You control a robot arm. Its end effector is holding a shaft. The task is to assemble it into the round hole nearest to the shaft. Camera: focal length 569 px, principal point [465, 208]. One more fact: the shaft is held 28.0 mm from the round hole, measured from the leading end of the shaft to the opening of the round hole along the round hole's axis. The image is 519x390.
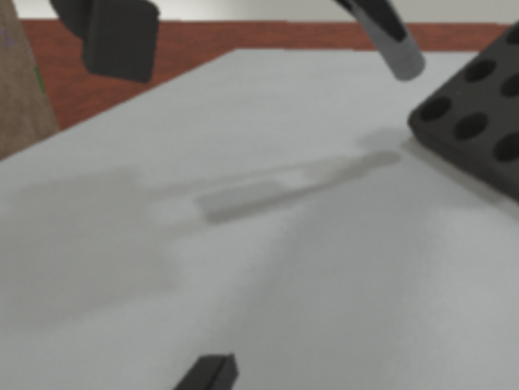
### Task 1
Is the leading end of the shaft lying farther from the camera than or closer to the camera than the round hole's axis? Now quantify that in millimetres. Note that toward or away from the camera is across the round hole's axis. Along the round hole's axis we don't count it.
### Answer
Can't tell exactly from this view: somewhere between 8.0 mm closer and 3.0 mm farther. A closer look or another angle would help.
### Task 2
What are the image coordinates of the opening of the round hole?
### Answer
[435, 109]
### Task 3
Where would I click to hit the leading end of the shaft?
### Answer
[412, 72]
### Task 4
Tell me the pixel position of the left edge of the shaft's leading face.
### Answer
[400, 79]
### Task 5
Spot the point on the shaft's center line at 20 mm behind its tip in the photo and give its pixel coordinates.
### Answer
[394, 43]
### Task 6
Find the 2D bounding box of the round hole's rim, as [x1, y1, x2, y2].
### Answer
[419, 96, 452, 121]
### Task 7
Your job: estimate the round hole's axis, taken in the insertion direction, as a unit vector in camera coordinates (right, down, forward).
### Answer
[0.41, 0.64, 0.65]
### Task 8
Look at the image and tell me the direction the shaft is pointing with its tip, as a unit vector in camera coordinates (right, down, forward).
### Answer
[0.42, 0.64, 0.64]
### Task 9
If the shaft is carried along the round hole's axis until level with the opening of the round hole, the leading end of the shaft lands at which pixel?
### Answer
[434, 109]
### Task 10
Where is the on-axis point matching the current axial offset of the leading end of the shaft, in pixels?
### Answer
[413, 72]
